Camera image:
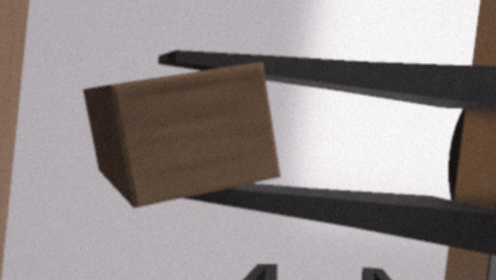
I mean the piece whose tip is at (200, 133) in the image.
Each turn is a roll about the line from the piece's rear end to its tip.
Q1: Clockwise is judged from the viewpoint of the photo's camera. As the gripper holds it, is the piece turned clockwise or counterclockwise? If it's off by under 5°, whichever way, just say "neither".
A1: Counterclockwise
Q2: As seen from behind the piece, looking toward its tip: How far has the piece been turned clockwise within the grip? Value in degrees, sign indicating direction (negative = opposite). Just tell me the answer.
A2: 16
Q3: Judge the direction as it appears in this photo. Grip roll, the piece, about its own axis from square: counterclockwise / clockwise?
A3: Counterclockwise
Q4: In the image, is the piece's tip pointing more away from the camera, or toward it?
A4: Toward
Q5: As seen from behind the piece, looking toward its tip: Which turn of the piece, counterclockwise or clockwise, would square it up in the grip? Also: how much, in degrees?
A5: 16° counterclockwise
